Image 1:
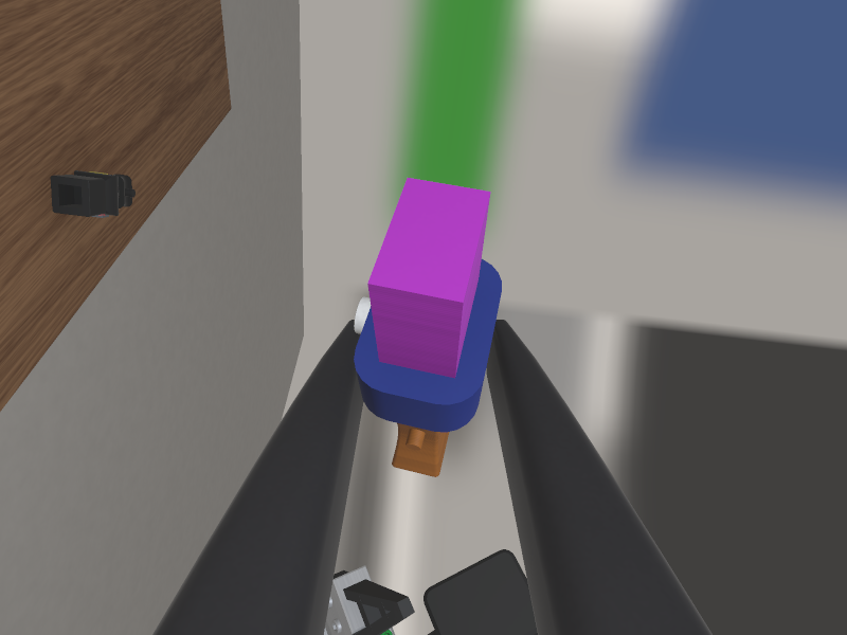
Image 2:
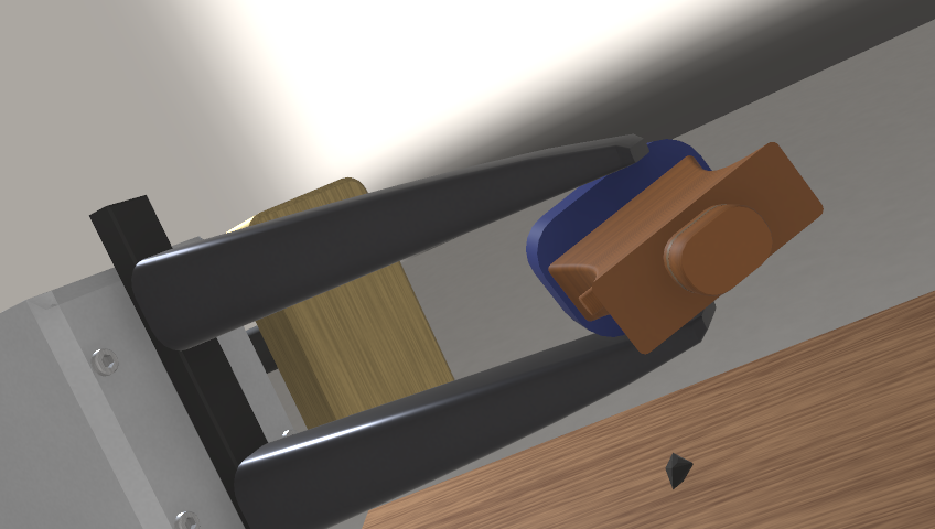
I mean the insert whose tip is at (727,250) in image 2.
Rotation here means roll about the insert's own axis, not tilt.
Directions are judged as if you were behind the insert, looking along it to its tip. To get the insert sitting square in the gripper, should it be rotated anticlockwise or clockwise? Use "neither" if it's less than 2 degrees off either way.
Anticlockwise
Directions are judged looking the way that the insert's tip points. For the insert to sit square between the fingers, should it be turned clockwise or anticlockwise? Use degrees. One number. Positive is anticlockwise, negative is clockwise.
+14
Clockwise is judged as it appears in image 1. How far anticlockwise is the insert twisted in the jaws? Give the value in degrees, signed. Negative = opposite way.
-14
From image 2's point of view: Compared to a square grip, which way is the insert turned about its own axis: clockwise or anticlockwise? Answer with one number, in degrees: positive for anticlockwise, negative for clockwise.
+14
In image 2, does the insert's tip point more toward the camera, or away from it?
Toward
